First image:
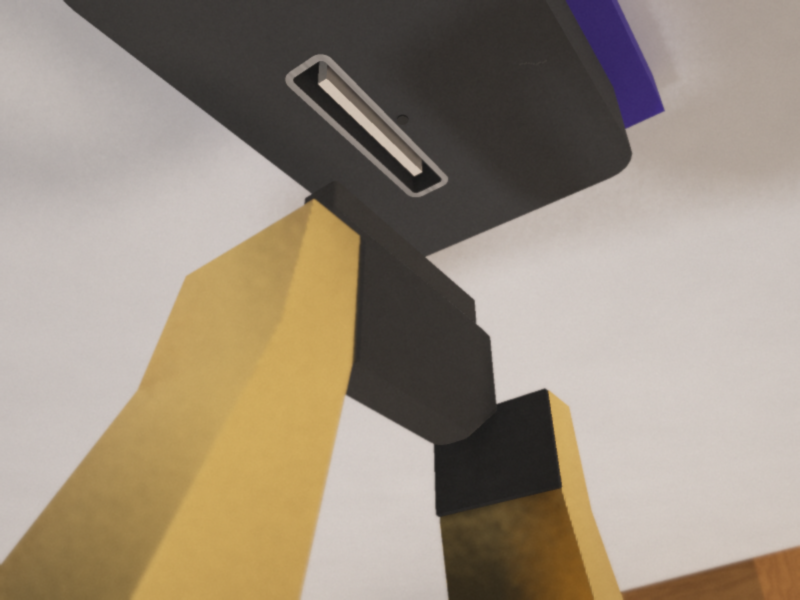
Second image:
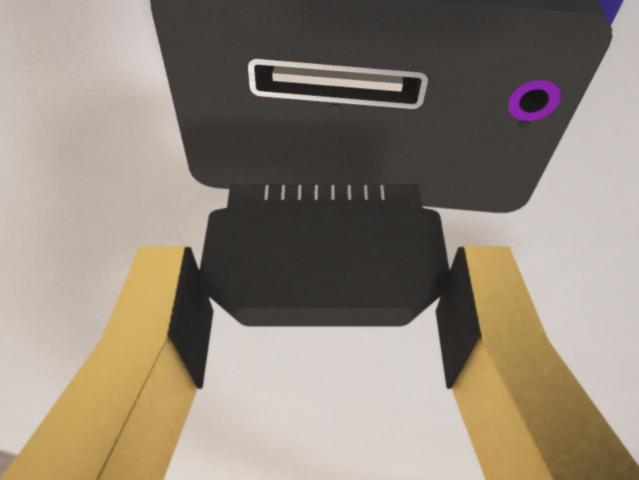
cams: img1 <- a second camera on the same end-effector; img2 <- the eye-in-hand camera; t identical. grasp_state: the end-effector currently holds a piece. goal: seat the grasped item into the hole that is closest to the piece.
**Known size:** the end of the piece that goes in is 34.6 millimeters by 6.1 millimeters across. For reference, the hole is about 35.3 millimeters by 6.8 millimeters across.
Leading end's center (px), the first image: [398, 254]
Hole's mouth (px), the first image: [374, 134]
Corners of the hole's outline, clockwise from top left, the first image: [290, 79], [322, 58], [443, 180], [415, 194]
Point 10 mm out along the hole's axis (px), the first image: [374, 177]
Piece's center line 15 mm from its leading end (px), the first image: [397, 336]
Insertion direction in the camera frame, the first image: [-0.03, -0.85, 0.52]
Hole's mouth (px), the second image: [336, 84]
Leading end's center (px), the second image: [324, 194]
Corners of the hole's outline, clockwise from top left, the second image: [253, 63], [422, 77], [416, 104], [255, 91]
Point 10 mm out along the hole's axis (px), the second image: [333, 114]
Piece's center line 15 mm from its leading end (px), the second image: [324, 261]
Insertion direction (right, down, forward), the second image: [0.09, -0.78, 0.61]
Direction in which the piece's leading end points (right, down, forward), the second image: [0.00, -0.80, 0.59]
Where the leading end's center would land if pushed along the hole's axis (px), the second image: [335, 101]
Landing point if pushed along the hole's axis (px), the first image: [394, 123]
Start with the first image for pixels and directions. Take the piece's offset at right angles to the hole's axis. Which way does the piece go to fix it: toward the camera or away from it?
Away from the camera, 2.5 mm.
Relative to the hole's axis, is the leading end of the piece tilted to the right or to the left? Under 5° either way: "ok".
ok
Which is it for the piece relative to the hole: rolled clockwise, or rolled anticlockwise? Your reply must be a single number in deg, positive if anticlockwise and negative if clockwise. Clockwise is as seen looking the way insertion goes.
2
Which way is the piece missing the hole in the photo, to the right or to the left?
It's missing it to the right.
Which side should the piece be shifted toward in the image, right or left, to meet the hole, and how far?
Left, 3.6 mm
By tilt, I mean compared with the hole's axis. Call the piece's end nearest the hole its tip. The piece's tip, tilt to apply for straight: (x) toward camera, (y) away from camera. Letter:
x
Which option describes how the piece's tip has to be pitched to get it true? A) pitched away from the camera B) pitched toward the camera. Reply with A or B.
B
